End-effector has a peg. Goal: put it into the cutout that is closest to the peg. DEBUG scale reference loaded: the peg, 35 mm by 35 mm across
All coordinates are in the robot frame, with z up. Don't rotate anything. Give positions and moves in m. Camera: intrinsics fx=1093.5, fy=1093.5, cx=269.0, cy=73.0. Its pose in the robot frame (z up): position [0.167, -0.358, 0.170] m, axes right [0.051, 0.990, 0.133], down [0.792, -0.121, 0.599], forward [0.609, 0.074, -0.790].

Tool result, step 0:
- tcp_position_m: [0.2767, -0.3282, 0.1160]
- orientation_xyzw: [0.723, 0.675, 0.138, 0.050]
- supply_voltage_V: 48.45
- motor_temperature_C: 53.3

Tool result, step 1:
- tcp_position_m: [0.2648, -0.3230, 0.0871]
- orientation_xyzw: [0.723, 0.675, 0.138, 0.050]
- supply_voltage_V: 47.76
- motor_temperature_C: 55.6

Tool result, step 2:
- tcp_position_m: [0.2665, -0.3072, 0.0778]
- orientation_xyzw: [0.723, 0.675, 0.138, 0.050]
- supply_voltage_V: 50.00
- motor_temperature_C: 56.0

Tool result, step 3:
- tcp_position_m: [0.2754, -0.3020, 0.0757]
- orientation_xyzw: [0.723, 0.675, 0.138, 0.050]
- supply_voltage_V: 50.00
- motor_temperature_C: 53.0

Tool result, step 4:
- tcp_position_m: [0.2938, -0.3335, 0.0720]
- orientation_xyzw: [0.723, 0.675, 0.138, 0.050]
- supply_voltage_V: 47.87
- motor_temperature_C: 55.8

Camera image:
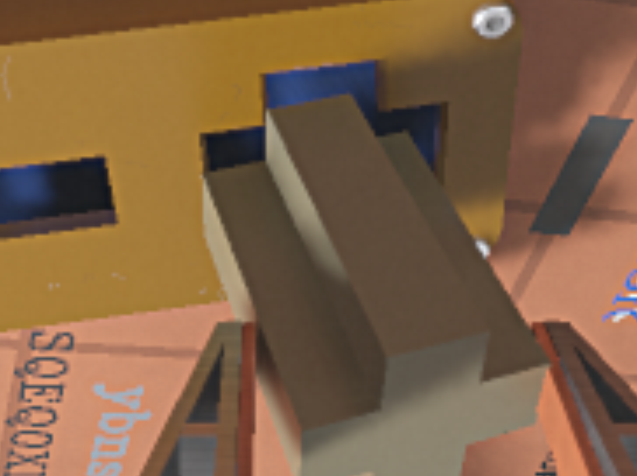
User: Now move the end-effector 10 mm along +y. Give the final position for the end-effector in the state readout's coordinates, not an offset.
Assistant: [0.2938, -0.3235, 0.0720]
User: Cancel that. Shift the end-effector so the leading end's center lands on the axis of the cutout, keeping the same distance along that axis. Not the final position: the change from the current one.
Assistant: [0.0006, 0.0043, 0.0000]
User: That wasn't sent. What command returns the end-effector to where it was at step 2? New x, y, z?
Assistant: [0.2665, -0.3072, 0.0778]
